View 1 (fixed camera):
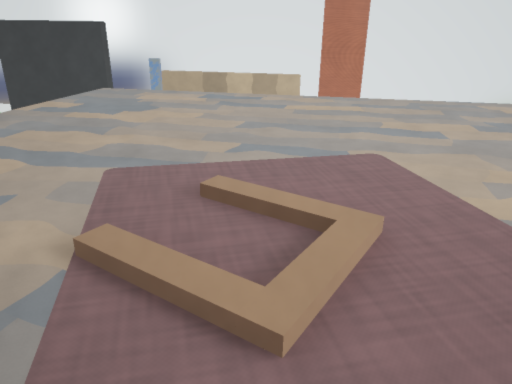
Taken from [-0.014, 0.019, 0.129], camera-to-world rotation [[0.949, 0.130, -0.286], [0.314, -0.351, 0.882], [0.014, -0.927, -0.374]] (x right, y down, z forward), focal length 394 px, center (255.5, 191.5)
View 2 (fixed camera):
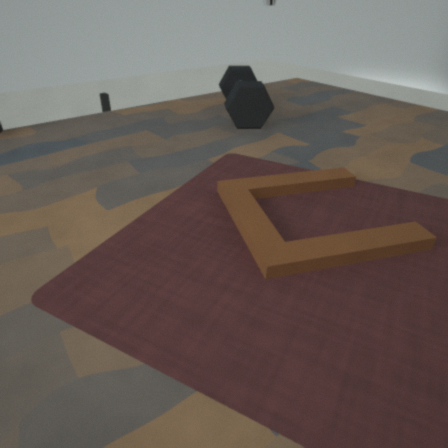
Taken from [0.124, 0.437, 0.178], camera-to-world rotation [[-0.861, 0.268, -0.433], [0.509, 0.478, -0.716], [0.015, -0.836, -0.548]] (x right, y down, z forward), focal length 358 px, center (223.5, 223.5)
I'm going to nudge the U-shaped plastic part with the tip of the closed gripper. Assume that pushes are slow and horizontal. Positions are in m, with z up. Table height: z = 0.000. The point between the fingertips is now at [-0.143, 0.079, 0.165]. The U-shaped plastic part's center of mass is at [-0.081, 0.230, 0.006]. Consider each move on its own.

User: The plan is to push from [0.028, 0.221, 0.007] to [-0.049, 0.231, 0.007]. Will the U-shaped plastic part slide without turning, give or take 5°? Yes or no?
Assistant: Yes

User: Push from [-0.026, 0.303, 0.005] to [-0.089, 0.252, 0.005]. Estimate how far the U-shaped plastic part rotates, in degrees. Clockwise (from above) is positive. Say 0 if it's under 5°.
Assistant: -14

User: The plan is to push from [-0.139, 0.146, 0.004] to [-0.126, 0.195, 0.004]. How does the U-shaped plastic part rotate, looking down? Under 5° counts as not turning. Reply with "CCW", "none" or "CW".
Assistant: CW

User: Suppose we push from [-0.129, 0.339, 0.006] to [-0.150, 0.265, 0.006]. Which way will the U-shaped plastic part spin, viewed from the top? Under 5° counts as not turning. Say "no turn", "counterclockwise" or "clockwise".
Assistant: counterclockwise

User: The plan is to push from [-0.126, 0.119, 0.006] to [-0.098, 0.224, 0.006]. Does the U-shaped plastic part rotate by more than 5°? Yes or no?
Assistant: Yes

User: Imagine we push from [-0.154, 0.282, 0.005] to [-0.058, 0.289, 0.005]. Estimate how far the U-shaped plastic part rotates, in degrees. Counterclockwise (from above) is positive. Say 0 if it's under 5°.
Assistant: -20
